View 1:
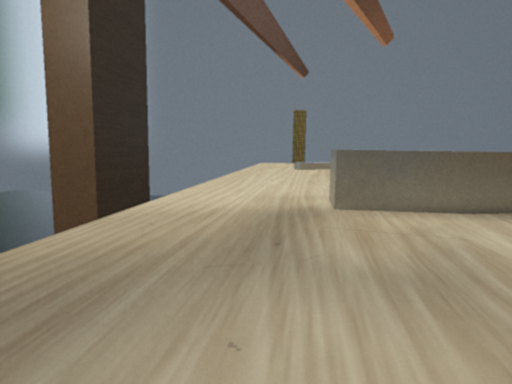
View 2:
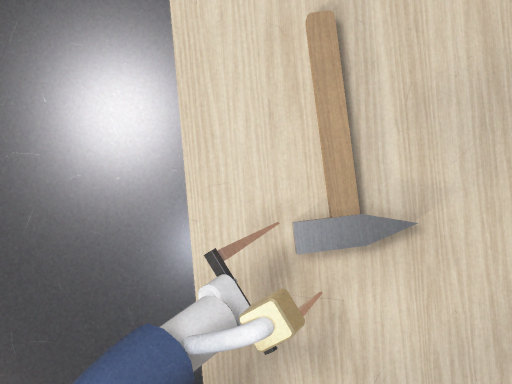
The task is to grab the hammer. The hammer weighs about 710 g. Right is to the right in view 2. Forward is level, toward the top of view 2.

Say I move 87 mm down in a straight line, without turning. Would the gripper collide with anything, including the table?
Yes
